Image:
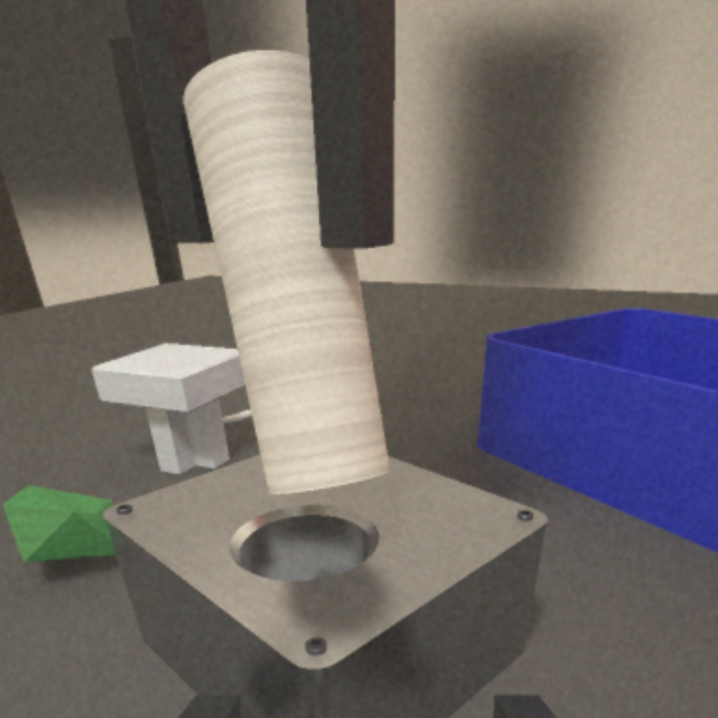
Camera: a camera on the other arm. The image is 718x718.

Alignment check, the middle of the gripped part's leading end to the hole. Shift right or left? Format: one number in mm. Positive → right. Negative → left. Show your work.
Tip at (329, 480), hole at (305, 538)
Gap along the axis ≈ 15.8 mm
Pushed straight in, it lands at (333, 541)
Its miss has a component of 28.3 px right
Scale that way ≈ 4.18 px/mm
Offset = 28.3 / 4.18 = 6.8 mm
=> -6.8

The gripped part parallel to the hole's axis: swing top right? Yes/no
Yes

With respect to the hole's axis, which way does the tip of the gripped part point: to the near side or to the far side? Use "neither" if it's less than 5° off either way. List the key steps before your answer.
If it were straight, the gripped part would be seen about 66° from end-on
It's seen about 85° from end-on
Its top leans 85 - 66 = 19° to the far side, so its tip points to the near side
=> Near side

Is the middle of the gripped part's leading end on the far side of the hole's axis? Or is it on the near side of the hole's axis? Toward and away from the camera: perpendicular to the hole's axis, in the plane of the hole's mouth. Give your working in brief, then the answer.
Tip at (329, 480), hole at (305, 538)
Gap along the axis ≈ 15.8 mm
Pushed straight in, it lands at (333, 541)
Its miss has a component of 5.2 px to the near side
Scale that way ≈ 2.1 px/mm
Offset = 5.2 / 2.1 = 2.5 mm
=> Near side
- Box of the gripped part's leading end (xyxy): [269, 469, 389, 493]
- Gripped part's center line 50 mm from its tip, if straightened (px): (311, 215)
